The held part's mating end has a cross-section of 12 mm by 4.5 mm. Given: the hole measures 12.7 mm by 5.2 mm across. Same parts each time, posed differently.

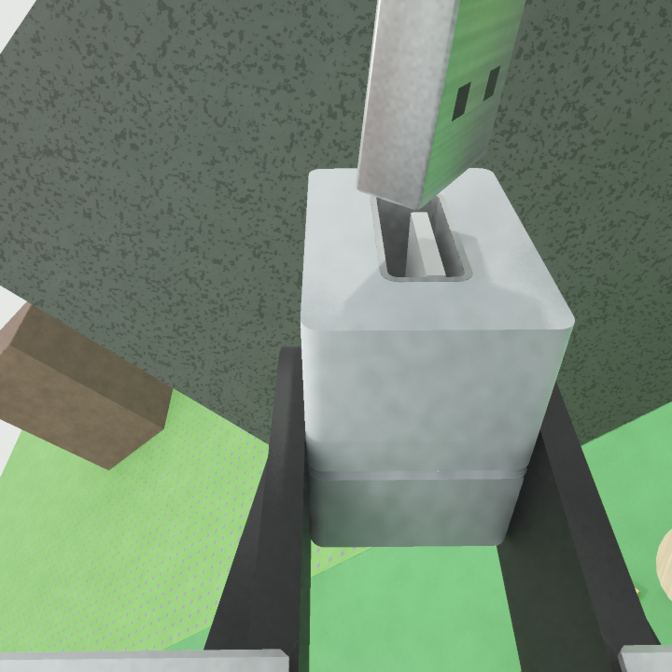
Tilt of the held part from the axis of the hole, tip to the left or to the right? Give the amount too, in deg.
5.1° left
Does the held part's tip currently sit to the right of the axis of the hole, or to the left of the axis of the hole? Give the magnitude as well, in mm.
0.2 mm right
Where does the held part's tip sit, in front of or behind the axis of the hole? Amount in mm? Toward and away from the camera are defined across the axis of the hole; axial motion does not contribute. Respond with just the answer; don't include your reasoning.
1.5 mm in front
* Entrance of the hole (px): [415, 231]

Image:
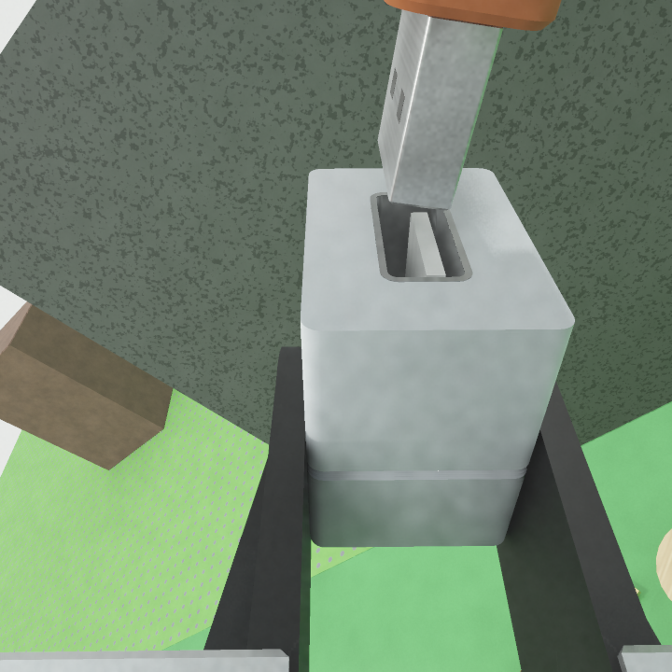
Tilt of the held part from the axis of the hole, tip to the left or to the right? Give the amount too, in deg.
7.9° left
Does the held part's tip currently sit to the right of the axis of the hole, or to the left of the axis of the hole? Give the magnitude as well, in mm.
0.8 mm left
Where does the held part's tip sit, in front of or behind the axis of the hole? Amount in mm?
4.2 mm behind
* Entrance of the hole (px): [415, 231]
